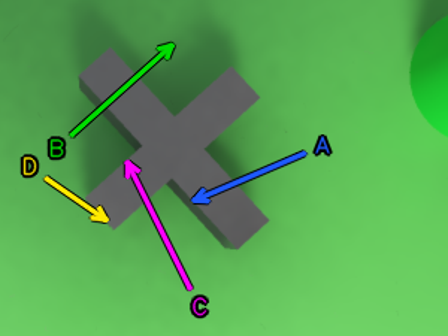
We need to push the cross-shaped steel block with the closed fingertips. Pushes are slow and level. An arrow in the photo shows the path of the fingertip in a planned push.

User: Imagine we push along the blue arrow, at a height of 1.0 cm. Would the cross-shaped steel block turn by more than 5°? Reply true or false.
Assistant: true

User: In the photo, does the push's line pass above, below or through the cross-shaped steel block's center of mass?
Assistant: Below it

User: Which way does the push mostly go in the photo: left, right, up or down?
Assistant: left

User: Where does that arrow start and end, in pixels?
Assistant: From (304, 153) to (194, 200)
